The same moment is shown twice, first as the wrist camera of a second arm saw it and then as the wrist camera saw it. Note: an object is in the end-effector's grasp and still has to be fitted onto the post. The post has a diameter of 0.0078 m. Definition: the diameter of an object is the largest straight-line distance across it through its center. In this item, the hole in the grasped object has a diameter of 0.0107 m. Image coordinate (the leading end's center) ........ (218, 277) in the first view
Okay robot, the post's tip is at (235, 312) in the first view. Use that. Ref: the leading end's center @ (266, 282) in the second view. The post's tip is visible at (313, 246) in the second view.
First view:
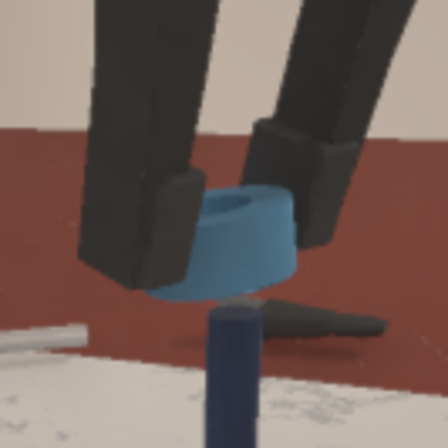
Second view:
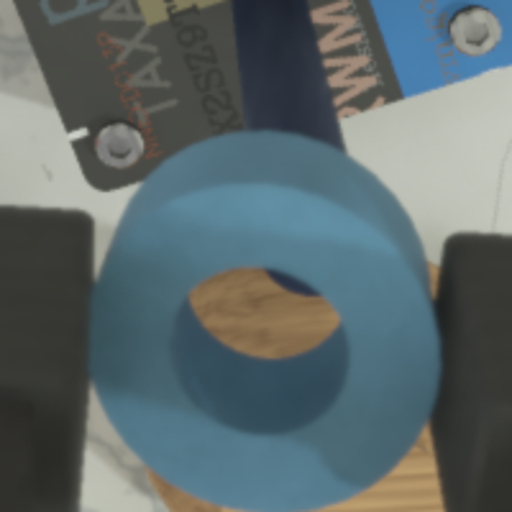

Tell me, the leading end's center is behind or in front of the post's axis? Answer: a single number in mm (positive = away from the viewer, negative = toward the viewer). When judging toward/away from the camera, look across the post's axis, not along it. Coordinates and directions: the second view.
-0.8

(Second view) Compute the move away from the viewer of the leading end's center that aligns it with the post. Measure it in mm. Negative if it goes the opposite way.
+0.8

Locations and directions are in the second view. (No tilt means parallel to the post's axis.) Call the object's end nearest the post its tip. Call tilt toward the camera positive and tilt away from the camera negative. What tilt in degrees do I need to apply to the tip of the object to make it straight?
+5.4°

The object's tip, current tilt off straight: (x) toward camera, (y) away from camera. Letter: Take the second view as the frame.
y

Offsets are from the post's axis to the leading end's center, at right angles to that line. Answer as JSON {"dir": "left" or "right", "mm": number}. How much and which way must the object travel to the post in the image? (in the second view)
{"dir": "right", "mm": 3.5}

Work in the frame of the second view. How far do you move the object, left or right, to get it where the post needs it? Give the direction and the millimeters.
3.5 mm right
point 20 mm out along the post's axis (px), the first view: (240, 166)
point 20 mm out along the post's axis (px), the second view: (344, 415)
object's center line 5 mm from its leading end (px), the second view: (262, 315)
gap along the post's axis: 5.6 mm
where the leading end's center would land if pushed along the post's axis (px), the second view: (262, 241)
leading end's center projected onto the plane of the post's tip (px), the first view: (216, 317)

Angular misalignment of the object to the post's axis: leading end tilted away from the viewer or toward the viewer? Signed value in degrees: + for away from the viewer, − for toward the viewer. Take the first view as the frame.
+1.8

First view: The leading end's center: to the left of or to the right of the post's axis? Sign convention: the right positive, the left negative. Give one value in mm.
-2.5

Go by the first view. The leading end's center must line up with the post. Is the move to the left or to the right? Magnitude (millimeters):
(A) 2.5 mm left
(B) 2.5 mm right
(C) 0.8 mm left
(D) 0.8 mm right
B
